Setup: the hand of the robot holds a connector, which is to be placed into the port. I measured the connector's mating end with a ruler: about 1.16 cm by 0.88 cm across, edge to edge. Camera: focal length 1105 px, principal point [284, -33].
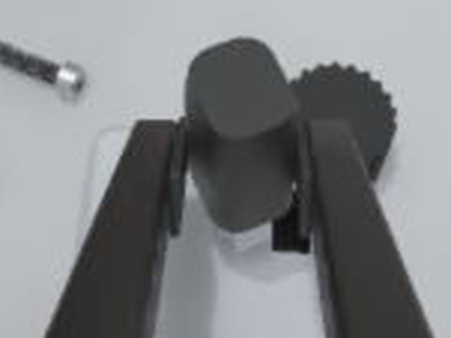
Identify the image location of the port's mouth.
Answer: [292, 220]
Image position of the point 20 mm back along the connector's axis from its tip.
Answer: [240, 167]
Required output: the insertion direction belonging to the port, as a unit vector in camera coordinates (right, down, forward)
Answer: [-0.11, 0.59, 0.80]
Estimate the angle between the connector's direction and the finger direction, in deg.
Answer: 49
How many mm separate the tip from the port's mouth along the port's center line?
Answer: 1.0 mm
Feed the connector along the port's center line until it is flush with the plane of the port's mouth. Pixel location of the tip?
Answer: [239, 219]
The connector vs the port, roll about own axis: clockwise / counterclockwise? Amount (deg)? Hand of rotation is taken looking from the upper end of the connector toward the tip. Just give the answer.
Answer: 27° counterclockwise
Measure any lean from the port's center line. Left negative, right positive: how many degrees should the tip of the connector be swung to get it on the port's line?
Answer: -4°
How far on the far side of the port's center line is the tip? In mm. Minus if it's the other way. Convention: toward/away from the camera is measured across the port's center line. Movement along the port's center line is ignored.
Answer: -2.2
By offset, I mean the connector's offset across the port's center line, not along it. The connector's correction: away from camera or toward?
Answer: Away from the camera.
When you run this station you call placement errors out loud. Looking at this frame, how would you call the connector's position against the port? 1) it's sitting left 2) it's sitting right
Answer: 1
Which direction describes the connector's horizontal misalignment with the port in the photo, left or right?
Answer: Left
